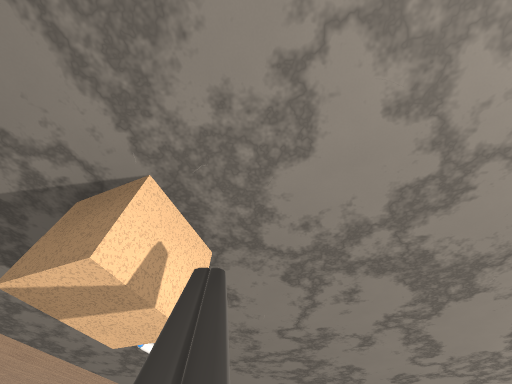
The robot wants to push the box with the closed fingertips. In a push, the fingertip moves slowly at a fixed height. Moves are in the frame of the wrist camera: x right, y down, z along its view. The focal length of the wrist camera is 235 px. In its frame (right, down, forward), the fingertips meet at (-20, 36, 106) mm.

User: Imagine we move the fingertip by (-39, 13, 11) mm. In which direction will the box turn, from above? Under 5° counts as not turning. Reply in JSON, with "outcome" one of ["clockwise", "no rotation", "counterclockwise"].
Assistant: {"outcome": "no rotation"}

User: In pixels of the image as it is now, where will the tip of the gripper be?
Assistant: (137, 289)

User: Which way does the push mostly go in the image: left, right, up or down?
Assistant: left
